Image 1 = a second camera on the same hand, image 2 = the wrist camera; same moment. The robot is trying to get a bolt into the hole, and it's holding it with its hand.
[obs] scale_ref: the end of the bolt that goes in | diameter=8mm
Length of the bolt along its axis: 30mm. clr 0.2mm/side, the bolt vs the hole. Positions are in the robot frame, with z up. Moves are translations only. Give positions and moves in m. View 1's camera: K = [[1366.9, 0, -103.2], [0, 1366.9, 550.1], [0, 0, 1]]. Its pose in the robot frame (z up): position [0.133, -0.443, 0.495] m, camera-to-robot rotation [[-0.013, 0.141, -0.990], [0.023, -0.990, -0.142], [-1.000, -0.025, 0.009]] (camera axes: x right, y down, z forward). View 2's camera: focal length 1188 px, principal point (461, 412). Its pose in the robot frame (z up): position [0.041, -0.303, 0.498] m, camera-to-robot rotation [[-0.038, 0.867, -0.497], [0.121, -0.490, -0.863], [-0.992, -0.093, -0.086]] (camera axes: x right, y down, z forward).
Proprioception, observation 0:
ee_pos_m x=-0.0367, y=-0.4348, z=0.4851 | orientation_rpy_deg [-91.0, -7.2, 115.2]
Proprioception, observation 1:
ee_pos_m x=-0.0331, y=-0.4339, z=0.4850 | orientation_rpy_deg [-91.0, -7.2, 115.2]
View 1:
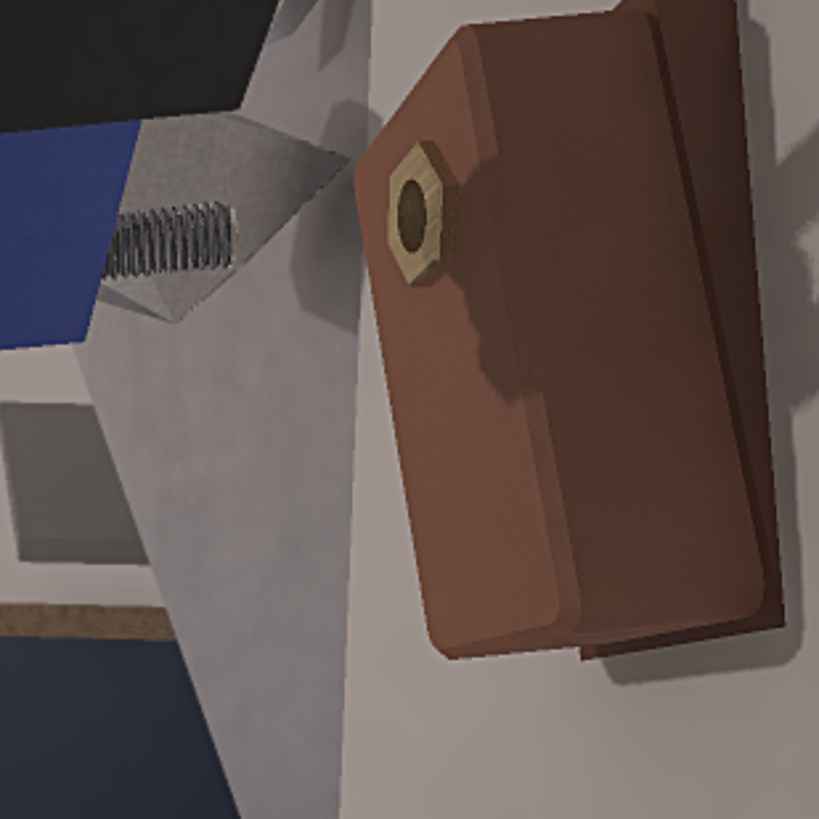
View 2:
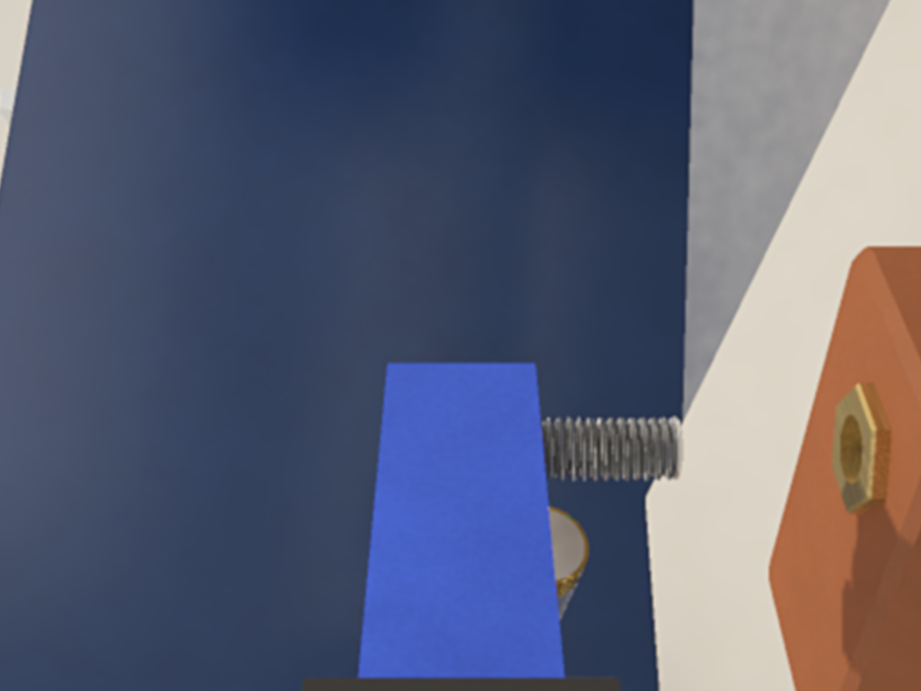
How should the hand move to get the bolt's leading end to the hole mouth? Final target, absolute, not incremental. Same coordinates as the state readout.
x=-0.0339, y=-0.4313, z=0.4639
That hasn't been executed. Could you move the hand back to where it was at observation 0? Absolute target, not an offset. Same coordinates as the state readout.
x=-0.0367, y=-0.4348, z=0.4851
